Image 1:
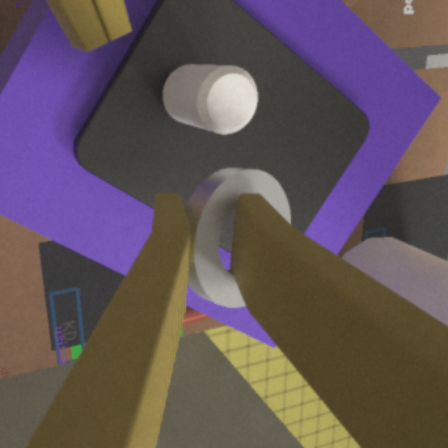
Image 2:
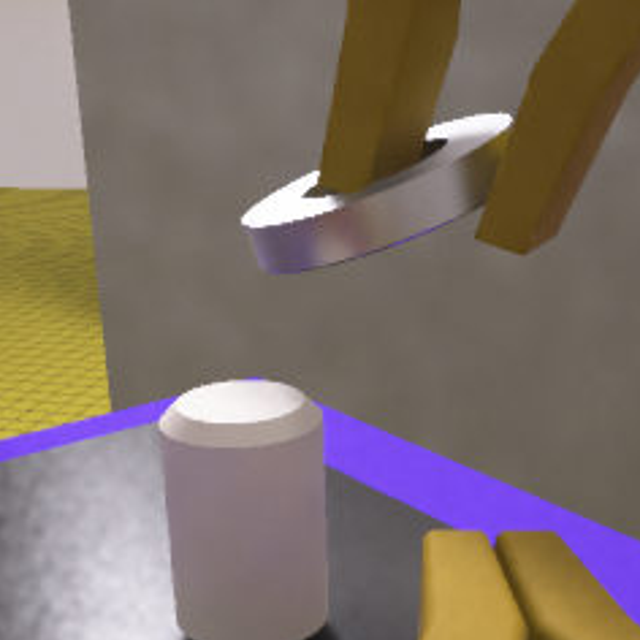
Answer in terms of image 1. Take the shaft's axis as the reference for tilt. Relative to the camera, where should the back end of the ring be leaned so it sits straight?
Toward the camera
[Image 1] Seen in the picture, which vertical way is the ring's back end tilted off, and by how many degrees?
Up, 13°
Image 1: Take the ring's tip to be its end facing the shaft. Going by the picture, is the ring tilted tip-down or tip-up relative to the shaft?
tip-down
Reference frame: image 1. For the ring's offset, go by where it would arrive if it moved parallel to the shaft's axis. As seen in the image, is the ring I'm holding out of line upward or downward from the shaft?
downward
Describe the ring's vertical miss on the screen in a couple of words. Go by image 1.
Too far down
